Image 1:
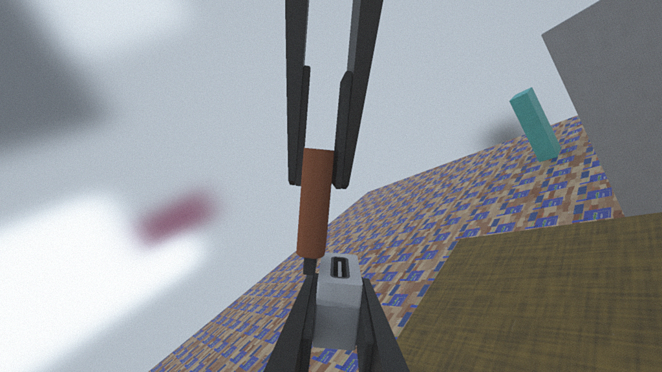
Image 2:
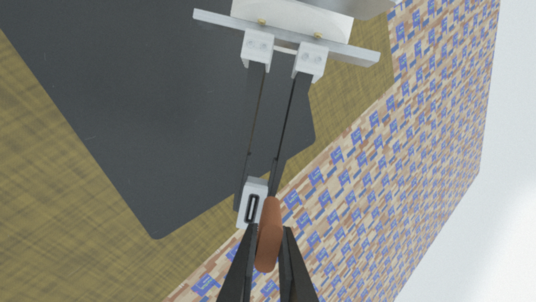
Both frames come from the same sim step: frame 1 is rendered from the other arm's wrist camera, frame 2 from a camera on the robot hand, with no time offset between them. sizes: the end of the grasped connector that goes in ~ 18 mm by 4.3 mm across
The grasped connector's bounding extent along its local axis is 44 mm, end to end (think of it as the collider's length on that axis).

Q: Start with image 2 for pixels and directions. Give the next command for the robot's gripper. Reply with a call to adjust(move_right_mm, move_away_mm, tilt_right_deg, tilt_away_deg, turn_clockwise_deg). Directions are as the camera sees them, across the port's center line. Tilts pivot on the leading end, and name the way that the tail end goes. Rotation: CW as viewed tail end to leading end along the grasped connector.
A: adjust(-11.0, 0.3, 0, 0, 0)

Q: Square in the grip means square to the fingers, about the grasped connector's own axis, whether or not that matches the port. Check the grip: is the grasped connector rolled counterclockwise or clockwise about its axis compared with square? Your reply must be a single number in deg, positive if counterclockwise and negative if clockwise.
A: -7
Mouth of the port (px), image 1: [339, 266]
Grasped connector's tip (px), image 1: [311, 265]
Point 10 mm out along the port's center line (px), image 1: [342, 241]
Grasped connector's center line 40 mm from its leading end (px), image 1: [319, 159]
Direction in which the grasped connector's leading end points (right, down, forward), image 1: [-0.09, 0.99, 0.13]
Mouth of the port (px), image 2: [251, 209]
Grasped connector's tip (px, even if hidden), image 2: [268, 210]
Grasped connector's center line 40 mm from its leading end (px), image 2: [268, 244]
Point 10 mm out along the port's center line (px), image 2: [250, 215]
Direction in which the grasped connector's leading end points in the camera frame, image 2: [-0.02, -0.17, 0.99]
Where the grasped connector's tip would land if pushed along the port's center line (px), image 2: [268, 210]
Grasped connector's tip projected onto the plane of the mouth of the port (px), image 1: [311, 265]

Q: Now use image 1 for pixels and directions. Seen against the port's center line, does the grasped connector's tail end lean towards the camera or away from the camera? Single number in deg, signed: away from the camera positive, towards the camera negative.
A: 0
